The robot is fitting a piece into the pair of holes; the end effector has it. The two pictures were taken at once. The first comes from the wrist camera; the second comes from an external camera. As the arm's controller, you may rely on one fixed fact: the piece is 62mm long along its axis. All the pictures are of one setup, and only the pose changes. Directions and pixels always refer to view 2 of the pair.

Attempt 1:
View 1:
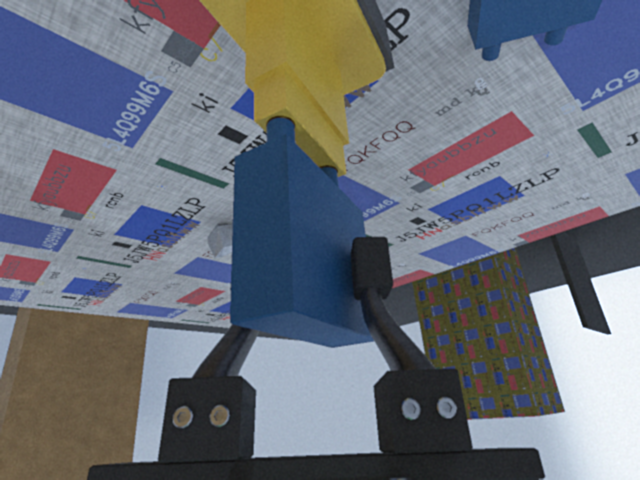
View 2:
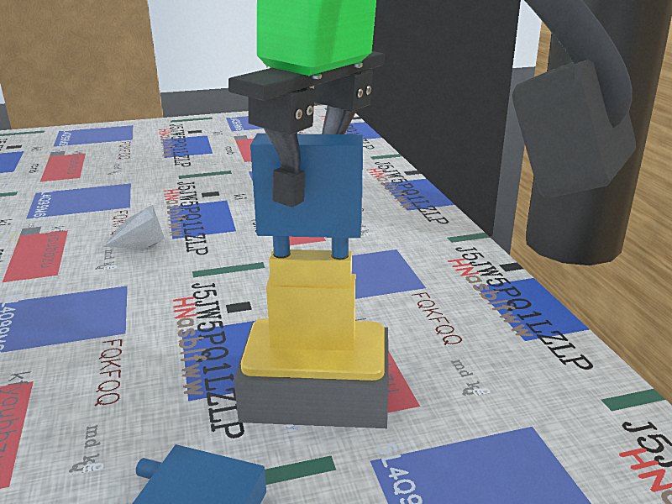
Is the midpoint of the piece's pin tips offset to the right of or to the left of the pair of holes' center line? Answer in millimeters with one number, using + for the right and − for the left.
0
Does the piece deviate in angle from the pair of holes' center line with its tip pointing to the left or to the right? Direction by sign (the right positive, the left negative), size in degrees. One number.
0
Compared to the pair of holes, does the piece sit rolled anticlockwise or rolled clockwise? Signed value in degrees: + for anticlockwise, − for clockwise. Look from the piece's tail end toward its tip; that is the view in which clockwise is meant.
0
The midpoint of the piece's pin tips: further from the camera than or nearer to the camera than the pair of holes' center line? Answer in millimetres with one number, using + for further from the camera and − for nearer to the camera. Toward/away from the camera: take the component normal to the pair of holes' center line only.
0

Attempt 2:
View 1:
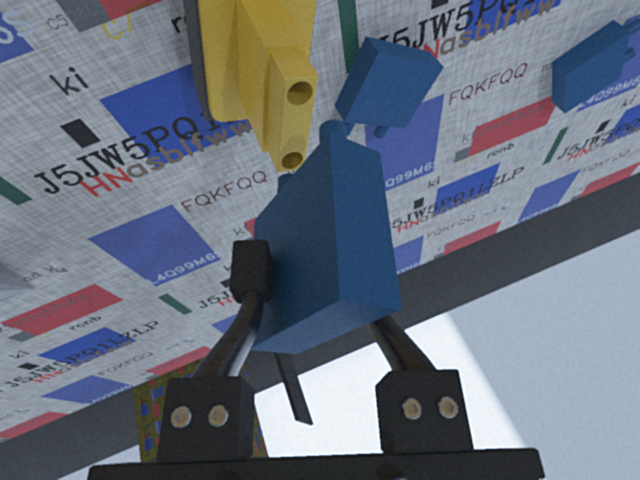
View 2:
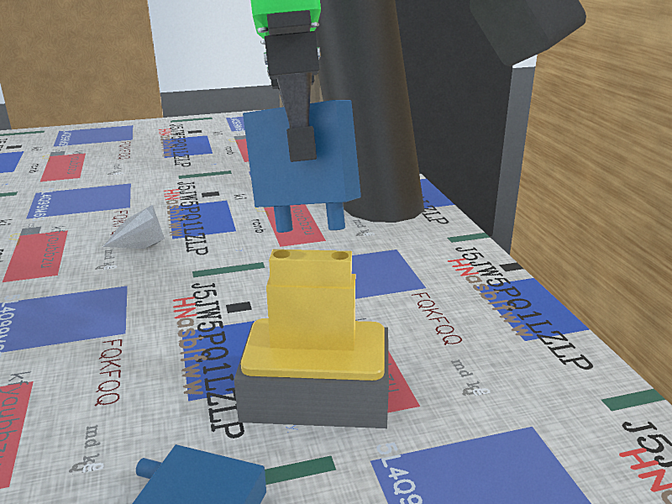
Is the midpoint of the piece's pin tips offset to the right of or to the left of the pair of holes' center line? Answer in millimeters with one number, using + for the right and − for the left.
0
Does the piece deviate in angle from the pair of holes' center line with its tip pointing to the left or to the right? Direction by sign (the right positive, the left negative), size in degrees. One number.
5
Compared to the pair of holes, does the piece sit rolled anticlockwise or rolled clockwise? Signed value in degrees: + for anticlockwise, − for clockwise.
-21
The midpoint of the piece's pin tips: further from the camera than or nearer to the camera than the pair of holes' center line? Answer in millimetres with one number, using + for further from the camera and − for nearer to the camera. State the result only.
0

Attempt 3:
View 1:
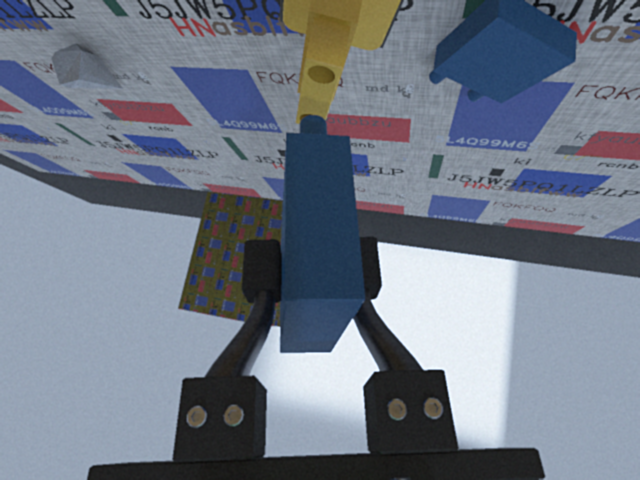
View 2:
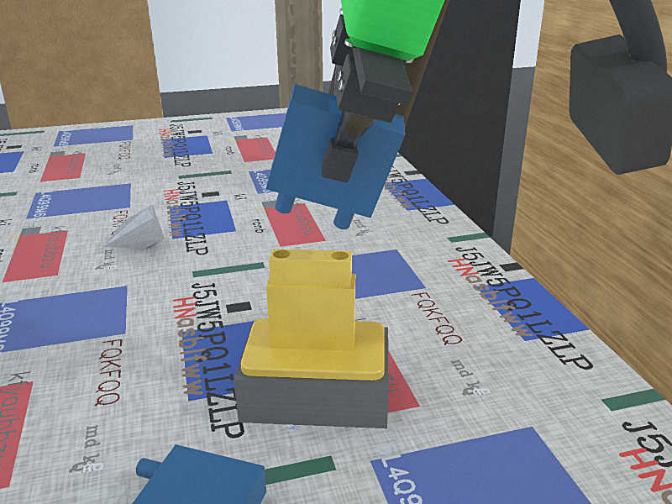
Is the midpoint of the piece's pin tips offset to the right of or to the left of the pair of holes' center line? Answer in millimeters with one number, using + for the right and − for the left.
1
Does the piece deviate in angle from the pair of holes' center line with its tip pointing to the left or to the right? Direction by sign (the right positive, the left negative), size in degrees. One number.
-17
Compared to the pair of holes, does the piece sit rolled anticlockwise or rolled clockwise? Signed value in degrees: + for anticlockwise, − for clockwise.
3
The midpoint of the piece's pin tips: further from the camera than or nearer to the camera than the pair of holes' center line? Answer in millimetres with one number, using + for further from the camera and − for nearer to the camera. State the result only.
-2

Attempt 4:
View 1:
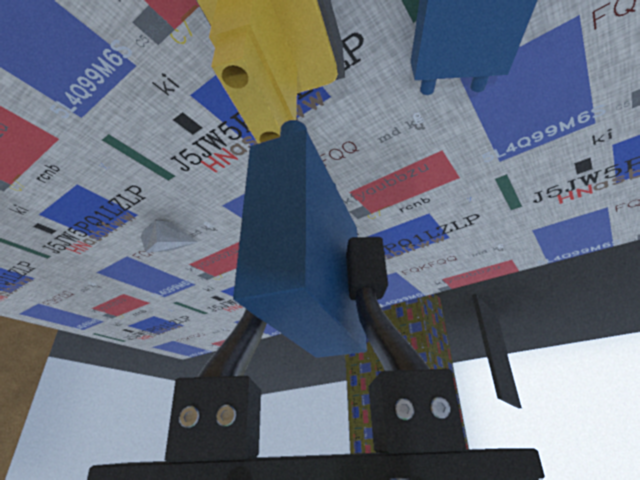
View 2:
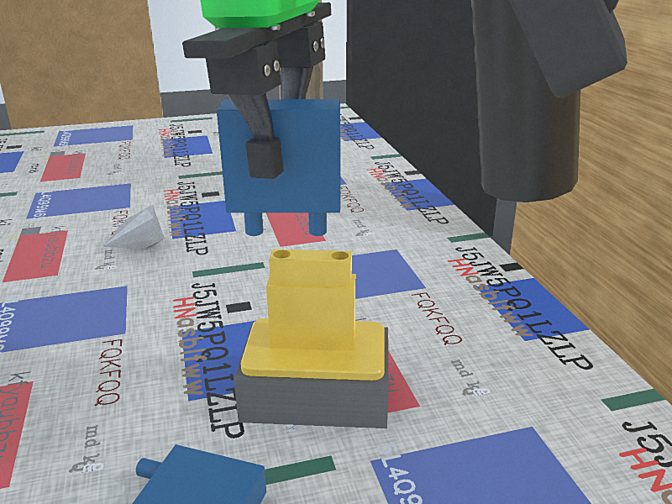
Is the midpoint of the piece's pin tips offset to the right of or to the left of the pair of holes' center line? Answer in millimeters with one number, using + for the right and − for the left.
-12
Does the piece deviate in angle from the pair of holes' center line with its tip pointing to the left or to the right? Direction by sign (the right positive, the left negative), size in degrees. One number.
0
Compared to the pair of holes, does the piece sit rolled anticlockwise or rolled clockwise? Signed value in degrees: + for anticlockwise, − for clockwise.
3
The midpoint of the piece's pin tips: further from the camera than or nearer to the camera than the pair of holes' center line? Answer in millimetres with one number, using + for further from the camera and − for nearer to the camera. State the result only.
-18

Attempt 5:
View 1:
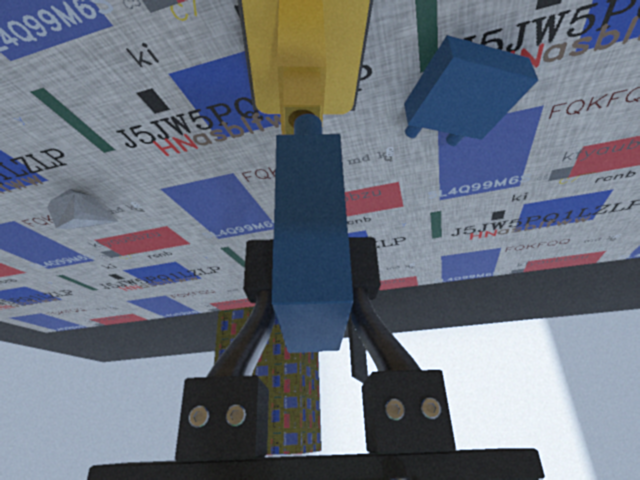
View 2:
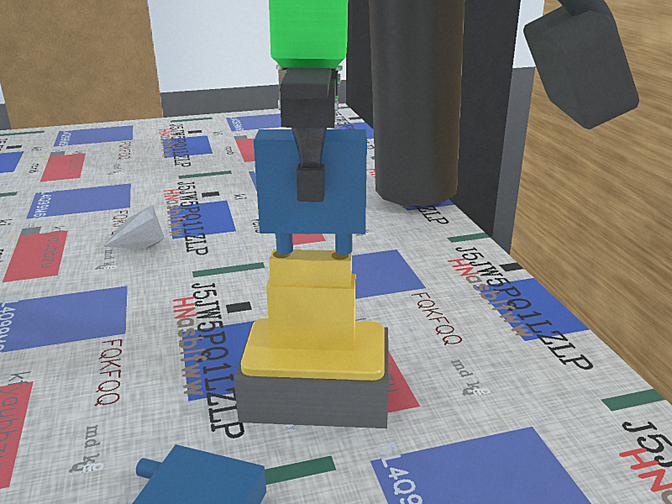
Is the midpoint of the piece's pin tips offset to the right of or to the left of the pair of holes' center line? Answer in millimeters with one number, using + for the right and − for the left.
2
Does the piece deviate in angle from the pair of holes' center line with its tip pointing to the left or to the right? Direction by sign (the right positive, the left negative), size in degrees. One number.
0
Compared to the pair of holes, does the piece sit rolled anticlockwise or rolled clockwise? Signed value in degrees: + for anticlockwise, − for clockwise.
2
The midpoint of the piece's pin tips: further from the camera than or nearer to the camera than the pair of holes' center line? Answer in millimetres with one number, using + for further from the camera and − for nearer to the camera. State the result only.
-2
